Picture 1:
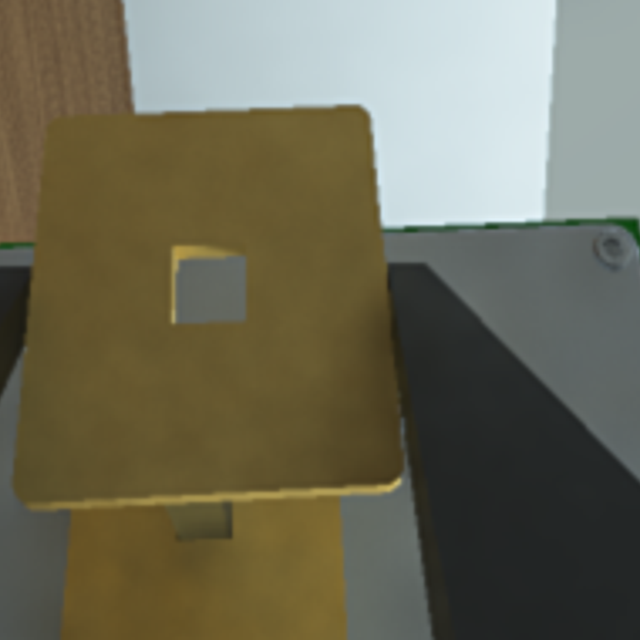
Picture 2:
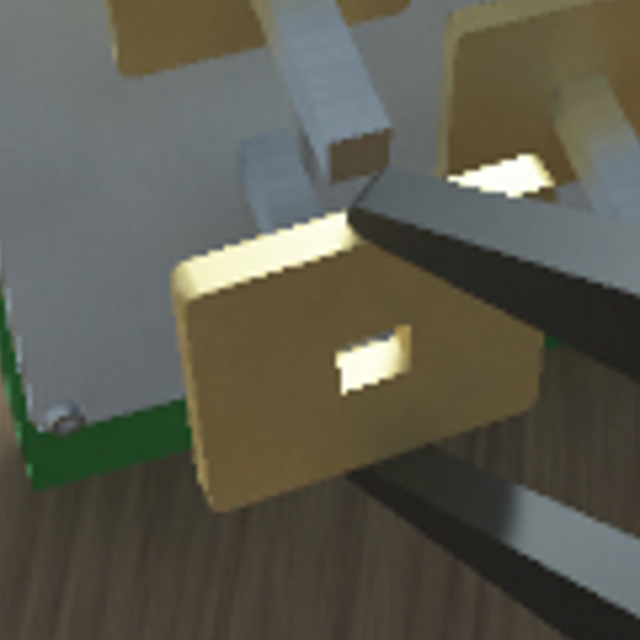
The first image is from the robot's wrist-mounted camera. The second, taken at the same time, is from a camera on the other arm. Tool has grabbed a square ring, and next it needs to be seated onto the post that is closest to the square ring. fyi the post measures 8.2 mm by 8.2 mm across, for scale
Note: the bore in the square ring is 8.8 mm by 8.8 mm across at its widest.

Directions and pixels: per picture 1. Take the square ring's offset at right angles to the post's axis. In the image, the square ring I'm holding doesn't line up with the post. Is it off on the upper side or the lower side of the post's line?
upper

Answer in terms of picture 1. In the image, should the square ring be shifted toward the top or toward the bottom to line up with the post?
Toward the bottom

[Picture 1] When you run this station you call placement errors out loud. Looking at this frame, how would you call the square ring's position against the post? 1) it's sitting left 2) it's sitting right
2

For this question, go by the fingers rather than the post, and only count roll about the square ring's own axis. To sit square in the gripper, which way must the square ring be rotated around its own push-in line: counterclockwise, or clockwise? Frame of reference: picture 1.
It must be rotated clockwise, by 3 degrees.

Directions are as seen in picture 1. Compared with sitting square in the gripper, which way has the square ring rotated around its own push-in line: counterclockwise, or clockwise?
It has rotated counterclockwise, by 3 degrees.

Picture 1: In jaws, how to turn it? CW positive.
+3°

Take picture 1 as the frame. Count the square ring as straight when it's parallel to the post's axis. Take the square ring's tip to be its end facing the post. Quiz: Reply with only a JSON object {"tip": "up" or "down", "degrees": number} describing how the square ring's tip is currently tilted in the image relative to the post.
{"tip": "up", "degrees": 3}

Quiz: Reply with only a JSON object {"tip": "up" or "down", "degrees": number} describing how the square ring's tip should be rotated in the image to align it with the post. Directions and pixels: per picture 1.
{"tip": "down", "degrees": 3}

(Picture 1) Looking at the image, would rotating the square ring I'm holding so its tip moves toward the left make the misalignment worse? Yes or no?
Yes

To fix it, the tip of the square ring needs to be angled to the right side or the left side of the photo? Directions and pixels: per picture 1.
It needs to be angled to the right side.

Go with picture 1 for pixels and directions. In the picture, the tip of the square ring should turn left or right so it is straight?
right
